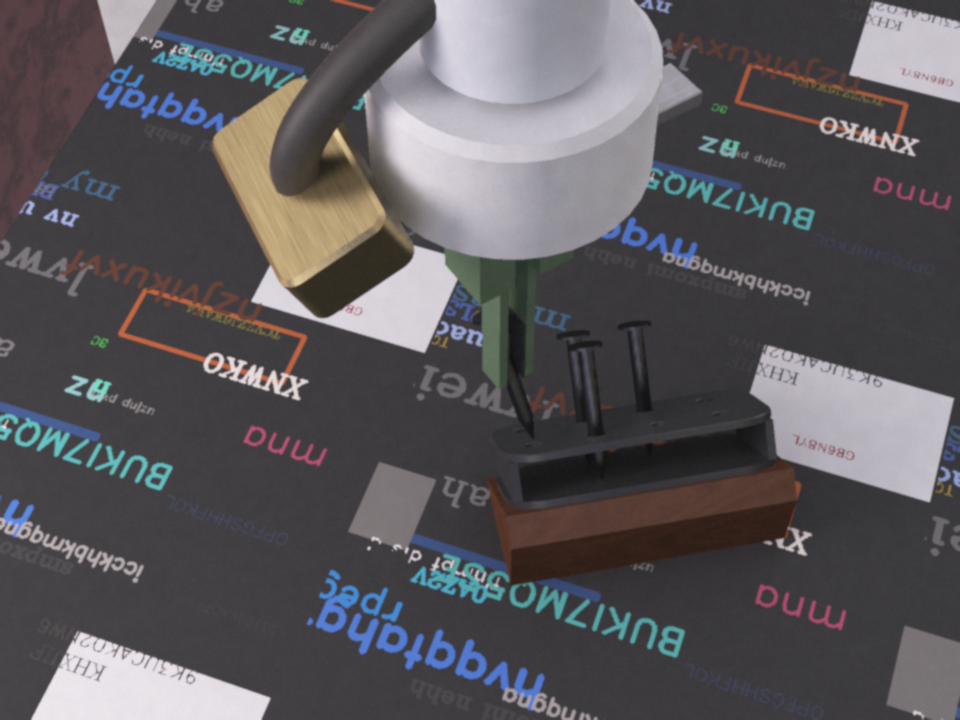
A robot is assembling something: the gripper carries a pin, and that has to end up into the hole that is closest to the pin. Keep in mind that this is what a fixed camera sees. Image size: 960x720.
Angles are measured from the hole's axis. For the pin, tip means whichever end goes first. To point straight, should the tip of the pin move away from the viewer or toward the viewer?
toward
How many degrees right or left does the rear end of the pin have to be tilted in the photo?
11° right.
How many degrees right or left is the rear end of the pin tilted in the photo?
11° left.
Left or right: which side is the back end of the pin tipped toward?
Left
